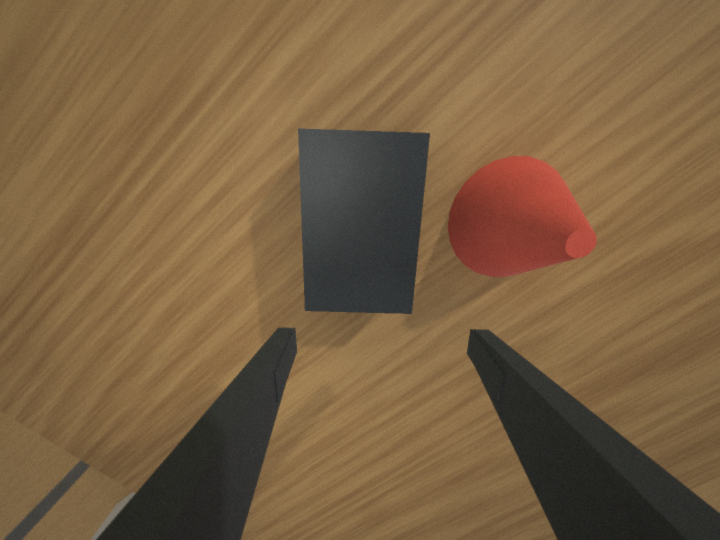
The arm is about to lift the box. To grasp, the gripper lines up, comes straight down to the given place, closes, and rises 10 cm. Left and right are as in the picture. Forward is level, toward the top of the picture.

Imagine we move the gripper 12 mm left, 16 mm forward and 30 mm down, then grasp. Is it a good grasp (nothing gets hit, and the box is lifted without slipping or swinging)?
No.

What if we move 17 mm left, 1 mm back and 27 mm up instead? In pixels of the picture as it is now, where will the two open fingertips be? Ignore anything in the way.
[227, 389] and [446, 390]

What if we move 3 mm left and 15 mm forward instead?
[286, 307] and [466, 308]
